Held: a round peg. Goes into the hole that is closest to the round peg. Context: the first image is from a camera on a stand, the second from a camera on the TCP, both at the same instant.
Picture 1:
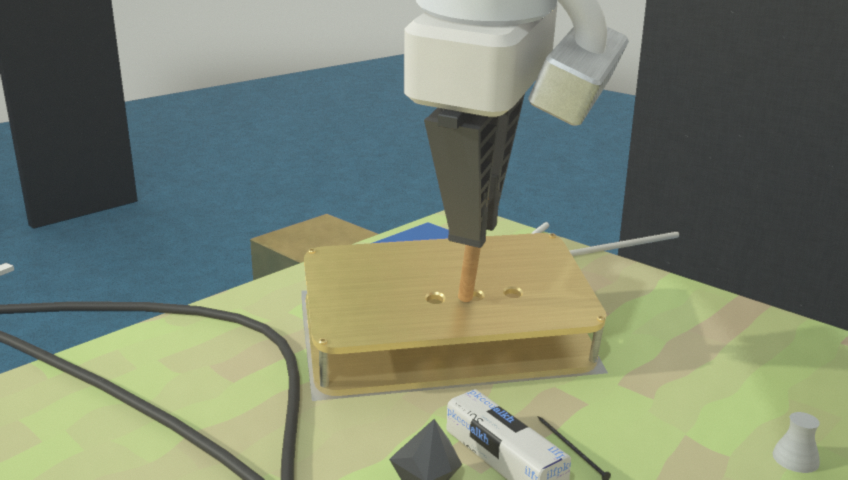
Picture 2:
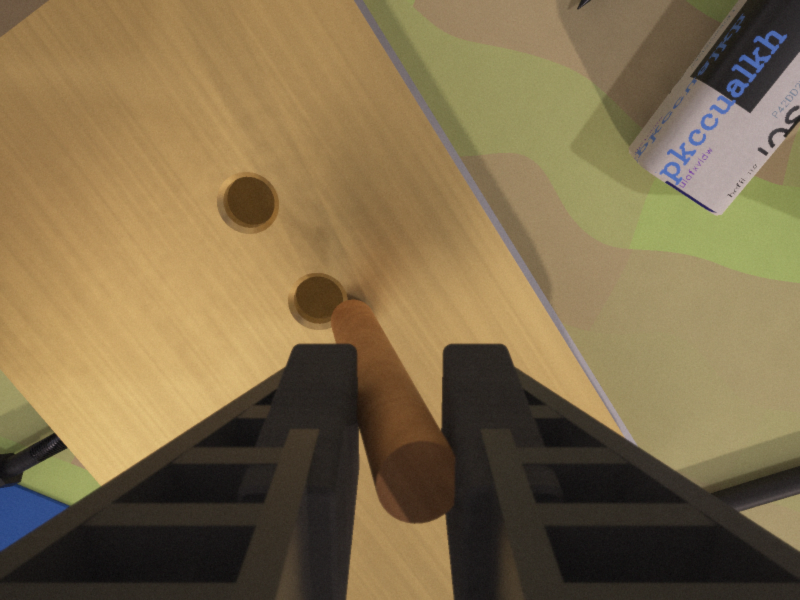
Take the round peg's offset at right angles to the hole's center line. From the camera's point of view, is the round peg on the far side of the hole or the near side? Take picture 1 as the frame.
The near side
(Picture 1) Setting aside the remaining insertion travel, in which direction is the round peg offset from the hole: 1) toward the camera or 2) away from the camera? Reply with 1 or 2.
1
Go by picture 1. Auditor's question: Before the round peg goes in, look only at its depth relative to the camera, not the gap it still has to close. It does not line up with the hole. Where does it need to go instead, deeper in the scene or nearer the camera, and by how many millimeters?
Deeper in the scene, 6 mm
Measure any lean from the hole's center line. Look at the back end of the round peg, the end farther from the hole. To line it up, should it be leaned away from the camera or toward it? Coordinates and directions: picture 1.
Away
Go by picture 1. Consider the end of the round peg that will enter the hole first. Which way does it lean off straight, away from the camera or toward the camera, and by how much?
Away from the camera, 10°
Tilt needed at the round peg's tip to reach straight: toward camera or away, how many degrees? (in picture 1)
Toward, 10°
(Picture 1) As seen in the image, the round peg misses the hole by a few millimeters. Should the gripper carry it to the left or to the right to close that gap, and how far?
To the right, 5 mm
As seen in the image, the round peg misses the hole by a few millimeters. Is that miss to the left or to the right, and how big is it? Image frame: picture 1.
To the left, 5 mm
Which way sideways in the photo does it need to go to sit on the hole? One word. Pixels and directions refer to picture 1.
right
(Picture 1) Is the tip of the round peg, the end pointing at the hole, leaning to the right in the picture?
No
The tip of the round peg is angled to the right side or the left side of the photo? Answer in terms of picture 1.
It is angled to the left side.
